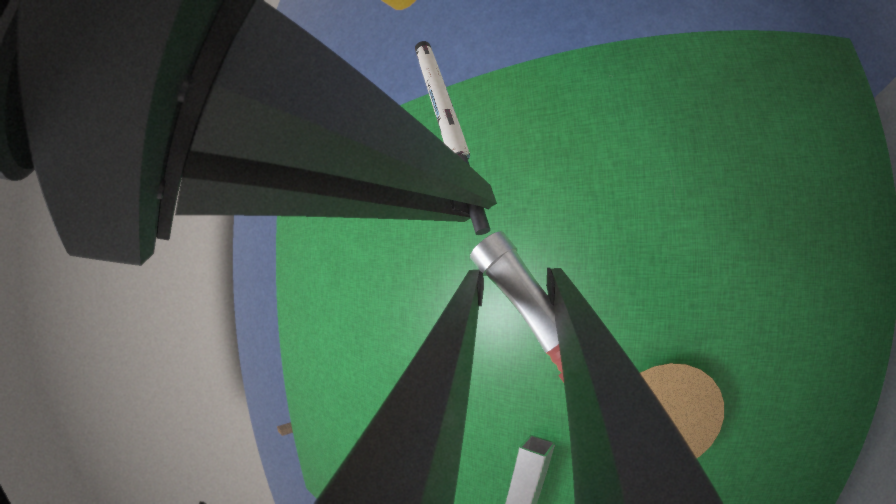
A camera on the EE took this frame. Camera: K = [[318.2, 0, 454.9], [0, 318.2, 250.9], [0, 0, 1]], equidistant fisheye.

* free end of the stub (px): [483, 231]
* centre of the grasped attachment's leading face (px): [487, 245]
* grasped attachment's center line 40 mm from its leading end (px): [543, 316]
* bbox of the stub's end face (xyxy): [475, 228, 490, 235]
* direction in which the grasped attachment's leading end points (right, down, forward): [-0.56, -0.75, 0.35]
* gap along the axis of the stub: 5.7 mm
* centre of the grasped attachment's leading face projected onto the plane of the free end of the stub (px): [483, 233]
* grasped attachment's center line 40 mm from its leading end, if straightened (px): [512, 332]

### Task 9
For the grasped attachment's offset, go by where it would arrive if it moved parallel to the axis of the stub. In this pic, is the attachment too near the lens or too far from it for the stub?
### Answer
Too far

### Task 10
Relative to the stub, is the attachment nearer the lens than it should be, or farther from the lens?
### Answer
Farther

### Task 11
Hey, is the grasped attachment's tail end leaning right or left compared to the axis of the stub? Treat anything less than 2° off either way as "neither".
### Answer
right

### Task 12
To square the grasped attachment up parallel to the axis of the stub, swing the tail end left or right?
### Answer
left

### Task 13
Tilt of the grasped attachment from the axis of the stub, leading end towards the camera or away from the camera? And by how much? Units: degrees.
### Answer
0°
